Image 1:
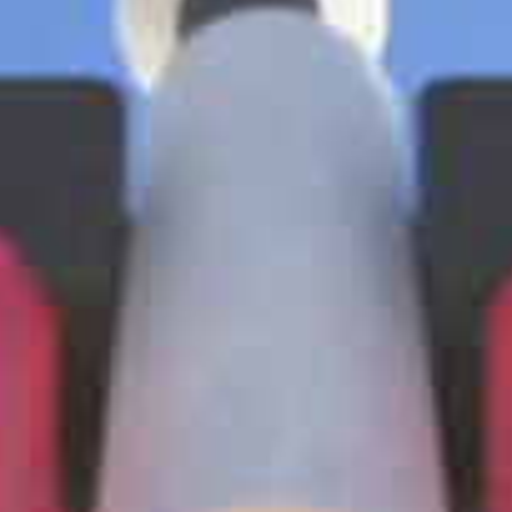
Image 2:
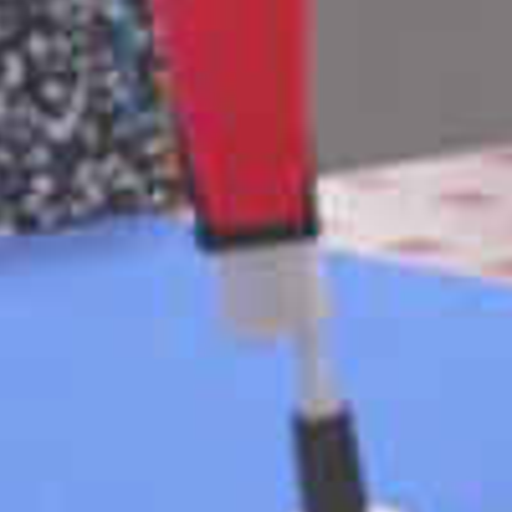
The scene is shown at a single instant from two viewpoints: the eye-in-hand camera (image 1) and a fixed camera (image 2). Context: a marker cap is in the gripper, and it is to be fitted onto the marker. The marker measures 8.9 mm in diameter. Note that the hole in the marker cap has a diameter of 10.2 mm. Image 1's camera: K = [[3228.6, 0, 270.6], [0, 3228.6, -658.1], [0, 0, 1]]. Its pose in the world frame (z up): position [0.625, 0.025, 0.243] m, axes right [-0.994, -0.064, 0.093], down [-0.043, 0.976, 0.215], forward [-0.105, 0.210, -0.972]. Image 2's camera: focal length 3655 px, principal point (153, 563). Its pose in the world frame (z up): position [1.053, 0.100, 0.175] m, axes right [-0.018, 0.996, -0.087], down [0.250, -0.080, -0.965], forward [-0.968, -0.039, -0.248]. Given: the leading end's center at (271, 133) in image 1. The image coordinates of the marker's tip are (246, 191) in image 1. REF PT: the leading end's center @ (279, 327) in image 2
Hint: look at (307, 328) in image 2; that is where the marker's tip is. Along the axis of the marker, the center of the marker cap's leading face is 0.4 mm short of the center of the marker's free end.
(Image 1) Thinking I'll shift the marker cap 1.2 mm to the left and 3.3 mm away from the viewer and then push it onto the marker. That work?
Yes. It's already straight, so go ahead.
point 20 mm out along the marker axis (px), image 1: (243, 364)
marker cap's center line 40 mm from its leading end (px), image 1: (271, 483)
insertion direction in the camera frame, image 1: [0.00, -0.14, 0.99]
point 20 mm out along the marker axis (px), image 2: (283, 173)
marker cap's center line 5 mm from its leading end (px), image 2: (272, 289)
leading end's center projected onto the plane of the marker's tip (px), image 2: (280, 330)
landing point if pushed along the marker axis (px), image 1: (271, 130)
